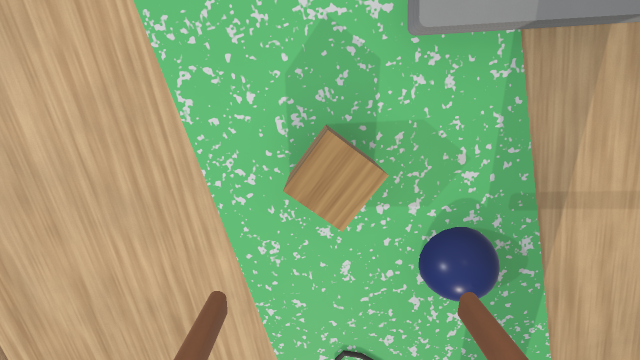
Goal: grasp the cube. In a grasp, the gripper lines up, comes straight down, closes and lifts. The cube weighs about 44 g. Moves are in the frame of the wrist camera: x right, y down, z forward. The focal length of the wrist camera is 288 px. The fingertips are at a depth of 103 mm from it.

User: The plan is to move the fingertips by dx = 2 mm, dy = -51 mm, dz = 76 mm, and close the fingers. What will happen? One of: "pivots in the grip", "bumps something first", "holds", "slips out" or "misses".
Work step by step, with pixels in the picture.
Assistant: Open fingertips: (270, 169) and (403, 170)
Their height above the table: 21 mm
Way in: clear.
The fingers overlap it by 21 mm from their tips.
Width at the pads: 55 mm
Once gripped, the pads press on it about 10° from head-on.
Weight: about 44 g
Center of mass: (333, 174), 4 mm horizontally from the middle of where it's gripped
The pads can hold that.
Answer: holds

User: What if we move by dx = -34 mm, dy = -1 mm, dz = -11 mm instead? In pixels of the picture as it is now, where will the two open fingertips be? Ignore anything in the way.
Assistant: (108, 316) and (369, 317)

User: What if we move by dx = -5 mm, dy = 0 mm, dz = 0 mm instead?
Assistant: (212, 304) and (444, 305)
